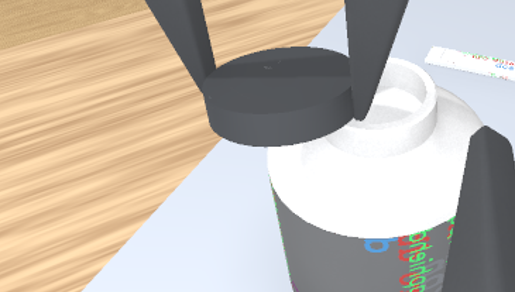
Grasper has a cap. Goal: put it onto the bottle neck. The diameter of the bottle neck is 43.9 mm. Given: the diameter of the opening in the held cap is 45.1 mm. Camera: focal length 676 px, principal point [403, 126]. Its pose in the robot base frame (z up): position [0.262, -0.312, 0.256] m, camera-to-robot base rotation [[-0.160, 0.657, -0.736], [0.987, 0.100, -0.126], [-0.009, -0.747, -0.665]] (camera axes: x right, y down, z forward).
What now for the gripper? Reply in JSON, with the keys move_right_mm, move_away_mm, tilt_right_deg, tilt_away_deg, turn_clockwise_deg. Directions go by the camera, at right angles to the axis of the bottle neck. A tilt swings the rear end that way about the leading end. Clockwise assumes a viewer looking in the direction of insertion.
{"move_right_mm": 31.7, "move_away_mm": 15.2, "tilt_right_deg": 1, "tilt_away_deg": -12, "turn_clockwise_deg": 0}
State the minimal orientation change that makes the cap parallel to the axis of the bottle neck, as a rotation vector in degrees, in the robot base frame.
[-4, 11, 0]
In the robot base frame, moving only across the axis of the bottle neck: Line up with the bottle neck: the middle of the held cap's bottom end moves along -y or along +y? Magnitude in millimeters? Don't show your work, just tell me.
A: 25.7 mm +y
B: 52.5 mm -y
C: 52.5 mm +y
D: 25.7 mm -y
A
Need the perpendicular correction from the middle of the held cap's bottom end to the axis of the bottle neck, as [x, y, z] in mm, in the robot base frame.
[-24.0, 25.7, 0.0]
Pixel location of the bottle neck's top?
[376, 90]
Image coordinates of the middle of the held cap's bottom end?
[285, 108]
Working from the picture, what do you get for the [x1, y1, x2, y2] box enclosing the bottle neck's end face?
[318, 56, 434, 129]
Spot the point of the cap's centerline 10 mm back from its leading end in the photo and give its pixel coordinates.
[281, 80]
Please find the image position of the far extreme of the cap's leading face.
[287, 76]
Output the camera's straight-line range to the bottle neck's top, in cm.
24.4 cm
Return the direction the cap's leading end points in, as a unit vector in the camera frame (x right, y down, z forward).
[0.05, 0.87, 0.49]
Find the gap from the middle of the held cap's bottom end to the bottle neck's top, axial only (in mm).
8.6 mm
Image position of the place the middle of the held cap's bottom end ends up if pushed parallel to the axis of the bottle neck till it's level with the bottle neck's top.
[289, 127]
